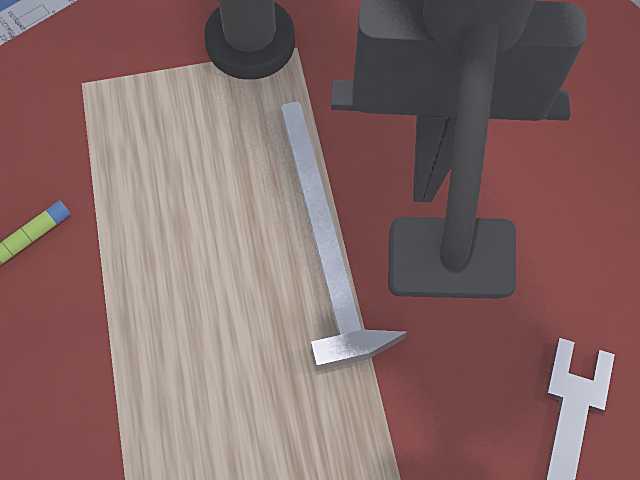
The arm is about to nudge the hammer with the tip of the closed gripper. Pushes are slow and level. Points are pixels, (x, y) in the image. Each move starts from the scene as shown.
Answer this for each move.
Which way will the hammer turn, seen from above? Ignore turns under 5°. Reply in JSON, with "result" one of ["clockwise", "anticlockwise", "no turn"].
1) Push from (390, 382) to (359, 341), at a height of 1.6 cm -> {"result": "no turn"}
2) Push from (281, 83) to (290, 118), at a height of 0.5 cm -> {"result": "no turn"}
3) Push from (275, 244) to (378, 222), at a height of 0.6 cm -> {"result": "clockwise"}
